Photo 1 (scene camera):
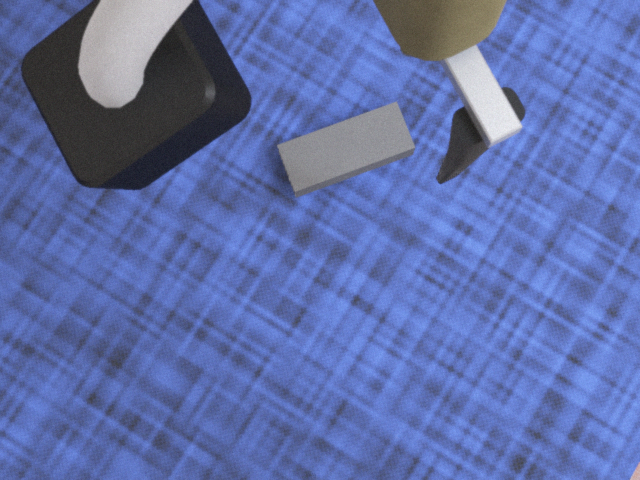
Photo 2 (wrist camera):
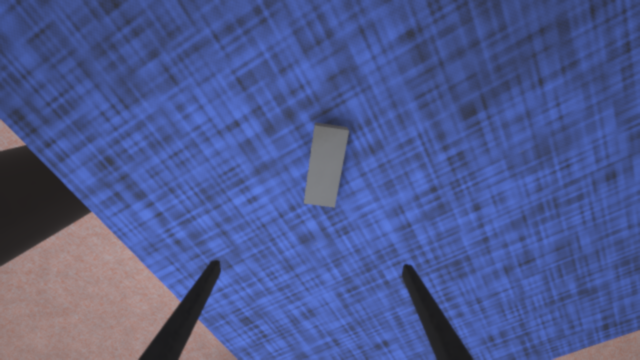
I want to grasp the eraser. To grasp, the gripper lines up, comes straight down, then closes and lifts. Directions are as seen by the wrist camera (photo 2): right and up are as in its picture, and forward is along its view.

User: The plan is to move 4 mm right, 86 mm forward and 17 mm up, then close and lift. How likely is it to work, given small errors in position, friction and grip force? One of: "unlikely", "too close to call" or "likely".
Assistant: too close to call

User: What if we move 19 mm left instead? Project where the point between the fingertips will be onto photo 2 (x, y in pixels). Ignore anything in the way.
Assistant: [264, 268]

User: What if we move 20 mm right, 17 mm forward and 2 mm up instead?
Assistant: [357, 250]
